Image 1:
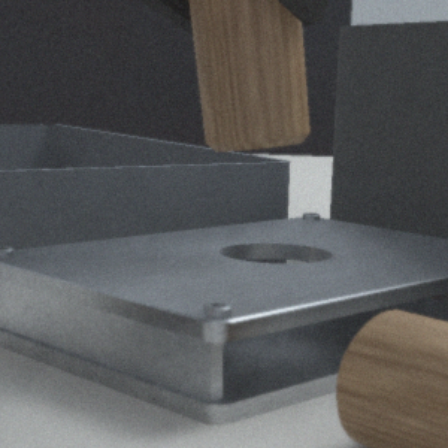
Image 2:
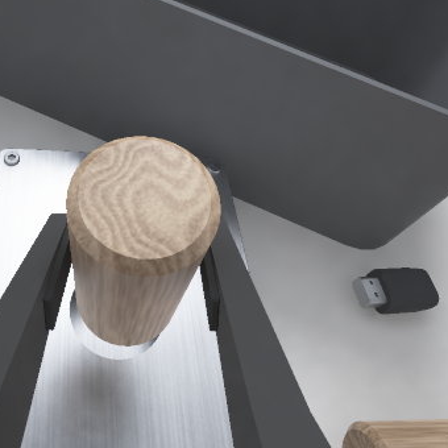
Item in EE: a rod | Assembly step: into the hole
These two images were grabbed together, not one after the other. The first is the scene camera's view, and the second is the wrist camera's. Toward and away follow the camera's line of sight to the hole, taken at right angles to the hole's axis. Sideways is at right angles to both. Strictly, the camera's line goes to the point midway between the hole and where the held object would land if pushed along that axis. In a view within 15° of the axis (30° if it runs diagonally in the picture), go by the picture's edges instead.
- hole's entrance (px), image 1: (276, 252)
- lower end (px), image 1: (258, 146)
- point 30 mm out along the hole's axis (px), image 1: (280, 127)
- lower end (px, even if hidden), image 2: (126, 294)
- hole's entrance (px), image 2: (118, 307)
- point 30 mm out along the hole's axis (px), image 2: (135, 267)
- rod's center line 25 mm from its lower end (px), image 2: (133, 260)
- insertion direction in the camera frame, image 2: [-0.19, 0.62, 0.76]
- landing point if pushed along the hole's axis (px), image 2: (112, 326)
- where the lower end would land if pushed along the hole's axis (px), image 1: (256, 254)
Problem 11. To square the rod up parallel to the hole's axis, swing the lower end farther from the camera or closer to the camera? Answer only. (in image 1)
farther
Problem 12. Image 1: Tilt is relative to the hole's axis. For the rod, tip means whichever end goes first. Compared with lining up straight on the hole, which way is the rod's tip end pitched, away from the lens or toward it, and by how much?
Toward the lens, 2°
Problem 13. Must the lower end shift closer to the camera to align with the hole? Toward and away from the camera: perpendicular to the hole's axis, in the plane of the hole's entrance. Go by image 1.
no
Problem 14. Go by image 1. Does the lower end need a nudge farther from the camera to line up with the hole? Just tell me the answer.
yes
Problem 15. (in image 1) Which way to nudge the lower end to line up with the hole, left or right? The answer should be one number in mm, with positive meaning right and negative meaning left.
5
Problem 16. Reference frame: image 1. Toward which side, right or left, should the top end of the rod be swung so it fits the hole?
right
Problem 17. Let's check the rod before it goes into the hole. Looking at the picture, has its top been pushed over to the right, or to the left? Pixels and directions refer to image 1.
Left
